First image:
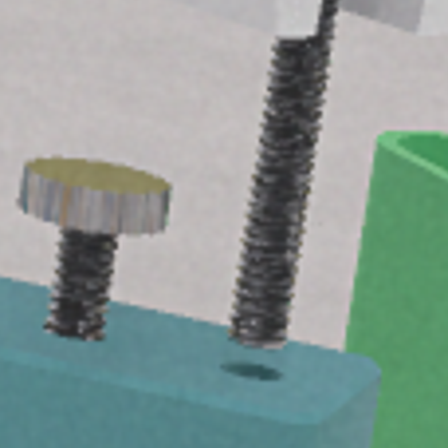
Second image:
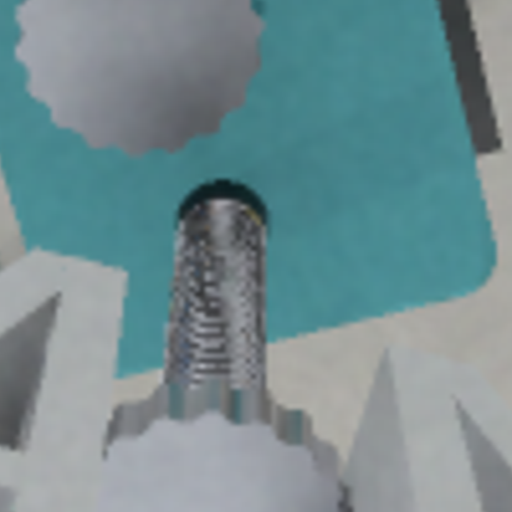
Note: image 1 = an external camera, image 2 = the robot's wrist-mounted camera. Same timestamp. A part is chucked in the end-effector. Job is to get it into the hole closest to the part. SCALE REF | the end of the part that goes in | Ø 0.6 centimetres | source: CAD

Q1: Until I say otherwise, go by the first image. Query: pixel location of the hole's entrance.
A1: (252, 371)
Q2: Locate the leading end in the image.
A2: (256, 342)
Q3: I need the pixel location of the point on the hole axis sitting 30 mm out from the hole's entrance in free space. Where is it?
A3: (300, 59)
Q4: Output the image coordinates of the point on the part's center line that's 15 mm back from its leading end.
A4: (280, 186)
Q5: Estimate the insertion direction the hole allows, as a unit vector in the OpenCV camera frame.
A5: [-0.15, 0.98, 0.10]
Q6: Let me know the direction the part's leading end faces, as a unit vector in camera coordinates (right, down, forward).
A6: [-0.15, 0.98, 0.10]
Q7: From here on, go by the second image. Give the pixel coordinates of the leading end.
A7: (221, 238)
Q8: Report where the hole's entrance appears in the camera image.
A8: (222, 224)
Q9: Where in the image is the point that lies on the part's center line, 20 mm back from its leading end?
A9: (215, 365)
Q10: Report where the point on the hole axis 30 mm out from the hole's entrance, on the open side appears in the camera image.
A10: (212, 421)
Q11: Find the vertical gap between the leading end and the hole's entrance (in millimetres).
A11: 3
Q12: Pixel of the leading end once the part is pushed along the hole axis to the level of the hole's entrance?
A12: (222, 223)
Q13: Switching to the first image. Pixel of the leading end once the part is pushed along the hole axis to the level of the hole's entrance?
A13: (252, 371)
